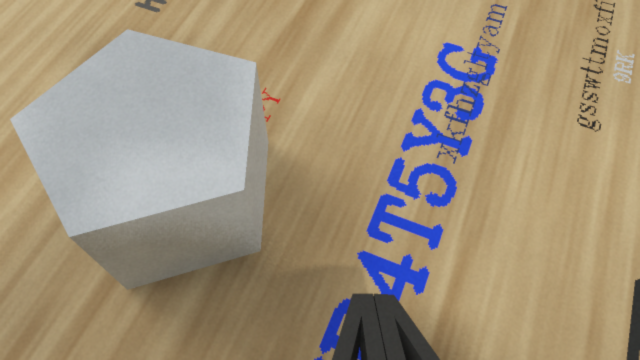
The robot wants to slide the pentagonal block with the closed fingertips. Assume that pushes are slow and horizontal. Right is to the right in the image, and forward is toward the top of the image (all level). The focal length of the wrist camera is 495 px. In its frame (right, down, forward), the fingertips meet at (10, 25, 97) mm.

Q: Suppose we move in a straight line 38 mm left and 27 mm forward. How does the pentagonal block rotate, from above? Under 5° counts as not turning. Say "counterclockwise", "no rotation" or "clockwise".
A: no rotation

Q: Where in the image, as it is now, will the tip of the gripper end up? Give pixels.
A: (195, 184)

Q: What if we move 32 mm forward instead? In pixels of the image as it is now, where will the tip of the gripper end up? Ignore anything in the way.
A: (363, 167)
